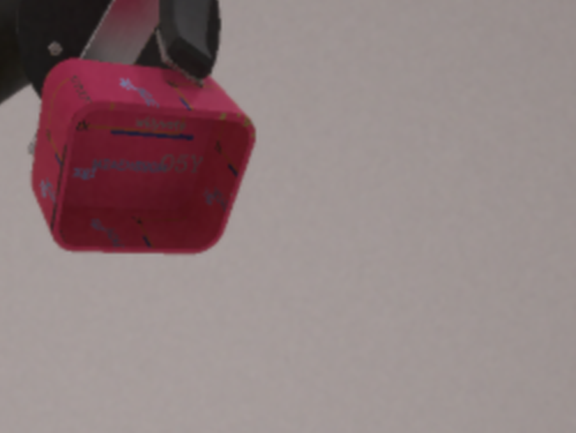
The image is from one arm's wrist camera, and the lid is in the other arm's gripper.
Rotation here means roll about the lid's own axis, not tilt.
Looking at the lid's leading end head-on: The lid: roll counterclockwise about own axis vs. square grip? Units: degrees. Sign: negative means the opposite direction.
+21
